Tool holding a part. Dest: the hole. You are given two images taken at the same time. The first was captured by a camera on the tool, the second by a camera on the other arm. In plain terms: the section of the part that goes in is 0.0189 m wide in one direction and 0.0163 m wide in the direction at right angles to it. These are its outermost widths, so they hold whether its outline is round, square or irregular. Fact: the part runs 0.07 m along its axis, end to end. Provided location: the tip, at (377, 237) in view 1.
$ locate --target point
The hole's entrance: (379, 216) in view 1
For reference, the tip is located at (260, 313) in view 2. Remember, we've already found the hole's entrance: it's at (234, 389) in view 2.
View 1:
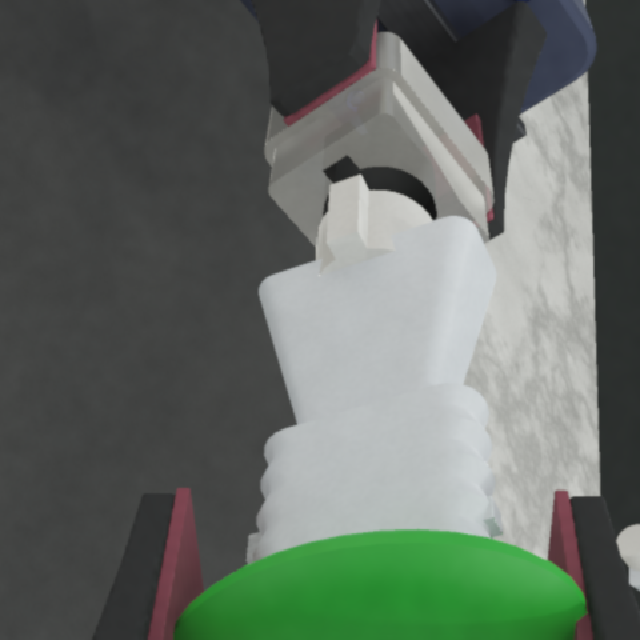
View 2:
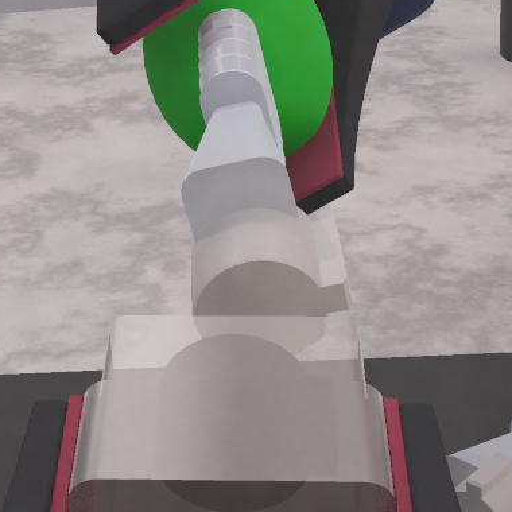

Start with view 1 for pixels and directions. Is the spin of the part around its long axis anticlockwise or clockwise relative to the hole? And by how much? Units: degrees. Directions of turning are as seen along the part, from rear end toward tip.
13° clockwise
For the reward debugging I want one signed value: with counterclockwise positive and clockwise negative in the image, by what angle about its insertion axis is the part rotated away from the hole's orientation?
-13°
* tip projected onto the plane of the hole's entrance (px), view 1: (377, 196)
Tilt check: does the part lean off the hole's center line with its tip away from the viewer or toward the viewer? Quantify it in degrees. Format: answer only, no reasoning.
4° toward
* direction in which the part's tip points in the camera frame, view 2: [0.02, 0.52, -0.85]
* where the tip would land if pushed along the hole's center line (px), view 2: (261, 378)
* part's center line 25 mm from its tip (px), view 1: (375, 361)
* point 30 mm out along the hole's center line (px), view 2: (237, 227)
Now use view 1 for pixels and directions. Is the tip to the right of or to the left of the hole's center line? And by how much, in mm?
0.4 mm left
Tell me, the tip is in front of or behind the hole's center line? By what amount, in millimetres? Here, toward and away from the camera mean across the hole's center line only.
3.4 mm in front
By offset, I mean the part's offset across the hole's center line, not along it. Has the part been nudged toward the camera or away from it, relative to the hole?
Toward it
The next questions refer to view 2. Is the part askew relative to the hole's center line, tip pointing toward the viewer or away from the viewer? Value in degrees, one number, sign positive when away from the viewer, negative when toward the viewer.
-2
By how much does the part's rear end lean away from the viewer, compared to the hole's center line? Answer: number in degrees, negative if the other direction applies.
+2
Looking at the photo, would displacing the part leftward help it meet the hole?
Yes
